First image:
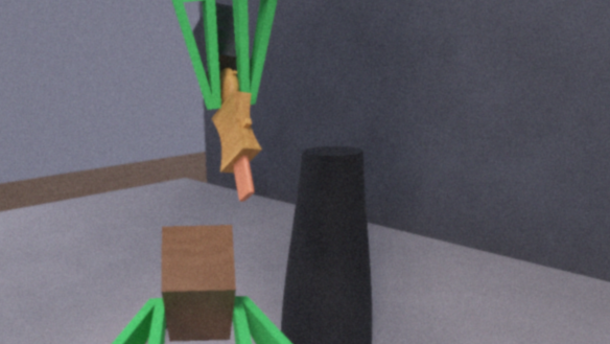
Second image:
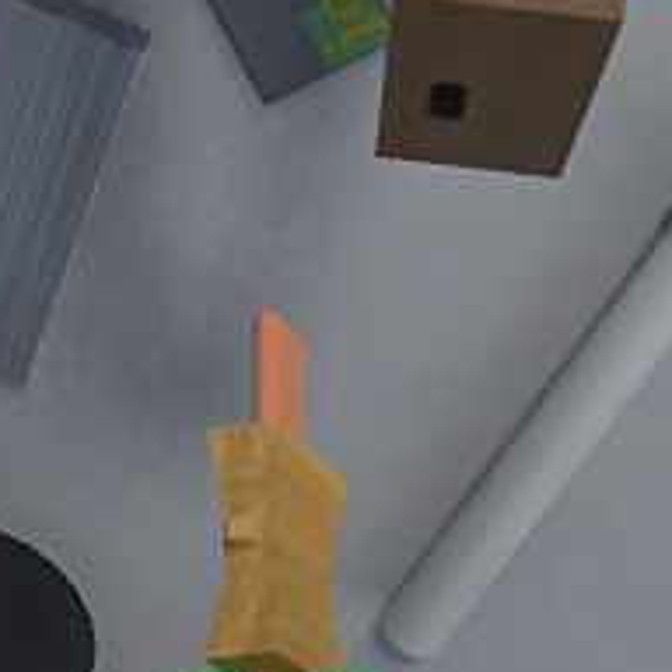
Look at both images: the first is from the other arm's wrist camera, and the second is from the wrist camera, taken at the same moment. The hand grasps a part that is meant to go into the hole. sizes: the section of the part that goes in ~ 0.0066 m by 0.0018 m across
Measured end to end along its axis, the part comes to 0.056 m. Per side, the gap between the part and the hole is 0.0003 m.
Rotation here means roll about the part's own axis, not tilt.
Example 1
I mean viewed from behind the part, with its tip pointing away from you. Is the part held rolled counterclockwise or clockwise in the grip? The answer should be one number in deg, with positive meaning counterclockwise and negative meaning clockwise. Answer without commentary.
23.2
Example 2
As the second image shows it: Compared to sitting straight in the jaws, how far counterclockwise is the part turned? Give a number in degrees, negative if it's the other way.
23.2
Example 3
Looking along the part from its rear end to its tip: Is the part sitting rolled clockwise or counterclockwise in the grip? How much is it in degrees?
counterclockwise, 23.2 deg
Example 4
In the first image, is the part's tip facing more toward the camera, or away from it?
toward
